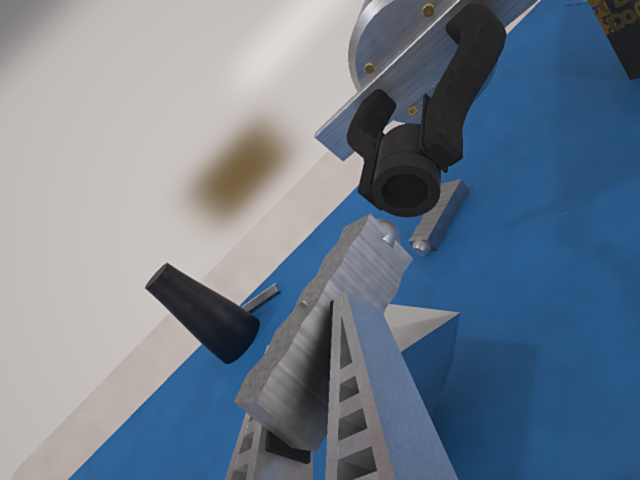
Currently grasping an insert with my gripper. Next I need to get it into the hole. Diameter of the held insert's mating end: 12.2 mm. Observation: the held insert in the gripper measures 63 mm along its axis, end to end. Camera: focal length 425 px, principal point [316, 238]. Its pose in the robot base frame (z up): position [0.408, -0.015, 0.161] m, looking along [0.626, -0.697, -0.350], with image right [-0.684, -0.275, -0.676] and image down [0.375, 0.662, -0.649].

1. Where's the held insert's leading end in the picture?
[385, 230]
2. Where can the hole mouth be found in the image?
[405, 192]
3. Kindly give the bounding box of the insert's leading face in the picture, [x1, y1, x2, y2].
[371, 218, 399, 241]
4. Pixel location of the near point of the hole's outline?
[408, 174]
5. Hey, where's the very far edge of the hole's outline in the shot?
[402, 209]
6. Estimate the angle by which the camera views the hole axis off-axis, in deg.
40 degrees
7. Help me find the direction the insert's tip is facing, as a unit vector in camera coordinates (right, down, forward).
[0.47, -0.67, 0.58]
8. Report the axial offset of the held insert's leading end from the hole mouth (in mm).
13 mm
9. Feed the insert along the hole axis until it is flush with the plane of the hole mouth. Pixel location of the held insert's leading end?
[389, 202]
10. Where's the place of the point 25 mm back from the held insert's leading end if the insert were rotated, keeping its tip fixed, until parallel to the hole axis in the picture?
[374, 298]
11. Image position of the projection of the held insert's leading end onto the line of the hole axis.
[402, 221]
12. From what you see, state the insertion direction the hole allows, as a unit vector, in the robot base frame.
[0.00, -1.00, 0.09]
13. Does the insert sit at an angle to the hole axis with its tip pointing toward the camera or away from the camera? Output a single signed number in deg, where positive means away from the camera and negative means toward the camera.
-1
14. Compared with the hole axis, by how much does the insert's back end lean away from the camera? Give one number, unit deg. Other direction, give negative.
1
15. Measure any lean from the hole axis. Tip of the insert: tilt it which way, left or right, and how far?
15° to the left
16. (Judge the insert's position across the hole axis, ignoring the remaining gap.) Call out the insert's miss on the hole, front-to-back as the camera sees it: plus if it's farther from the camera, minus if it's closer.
+5 mm
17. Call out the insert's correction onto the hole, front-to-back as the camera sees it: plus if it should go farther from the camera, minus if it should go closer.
-5 mm
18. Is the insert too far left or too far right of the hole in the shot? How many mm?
Left, 5 mm
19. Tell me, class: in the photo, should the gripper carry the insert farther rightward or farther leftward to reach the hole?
It should carry it farther rightward.
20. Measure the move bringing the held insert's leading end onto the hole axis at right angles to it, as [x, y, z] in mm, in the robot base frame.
[-6.5, 0.0, 0.3]
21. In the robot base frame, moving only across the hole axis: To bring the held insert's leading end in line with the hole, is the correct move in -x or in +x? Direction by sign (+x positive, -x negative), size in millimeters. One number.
-6
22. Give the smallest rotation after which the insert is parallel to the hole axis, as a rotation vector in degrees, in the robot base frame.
[-10, 1, 12]
